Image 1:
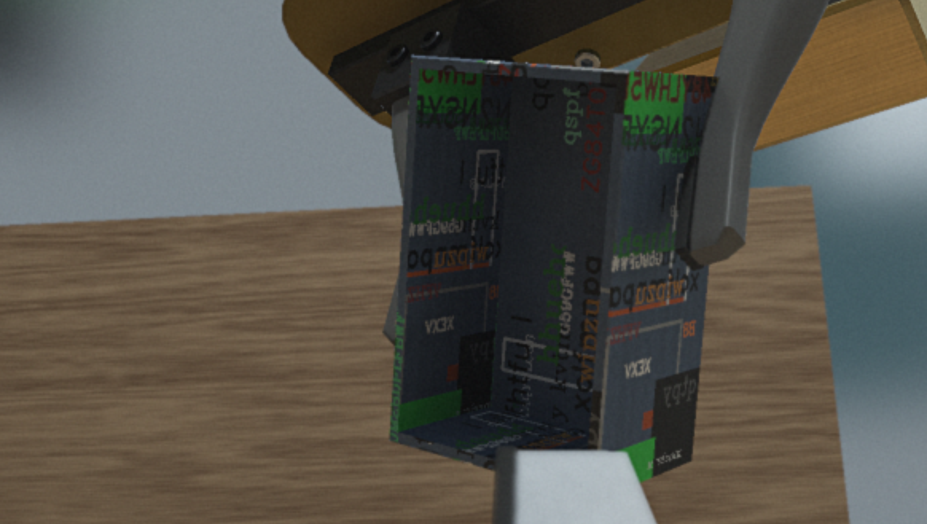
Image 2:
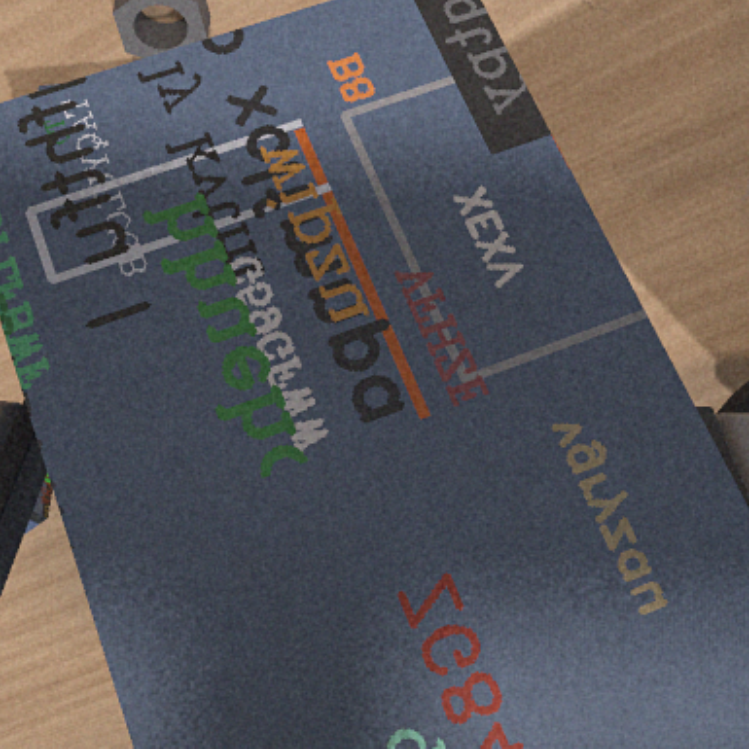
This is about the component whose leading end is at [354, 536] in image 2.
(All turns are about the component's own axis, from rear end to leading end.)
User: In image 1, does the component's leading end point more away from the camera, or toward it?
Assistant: toward

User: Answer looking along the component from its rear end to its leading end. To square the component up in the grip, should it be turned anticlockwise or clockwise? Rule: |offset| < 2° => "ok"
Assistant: clockwise

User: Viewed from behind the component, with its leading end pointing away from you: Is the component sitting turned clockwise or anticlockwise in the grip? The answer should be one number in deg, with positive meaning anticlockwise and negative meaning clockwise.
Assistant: 23
